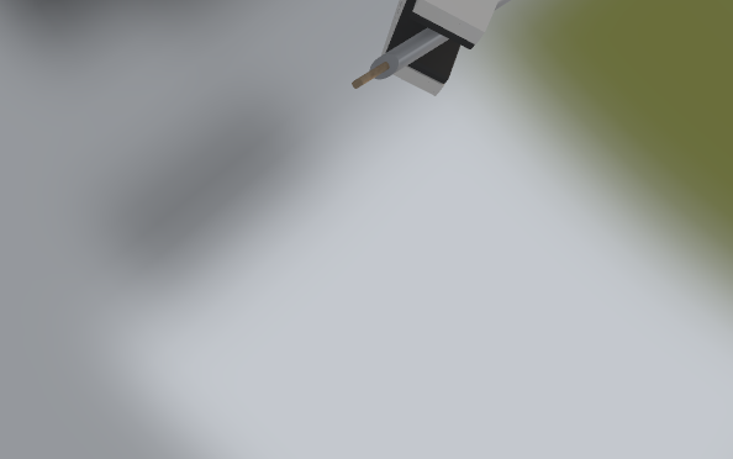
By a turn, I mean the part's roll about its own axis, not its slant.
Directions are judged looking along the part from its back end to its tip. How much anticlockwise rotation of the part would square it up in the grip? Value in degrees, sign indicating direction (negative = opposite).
-15
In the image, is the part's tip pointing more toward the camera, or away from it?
toward
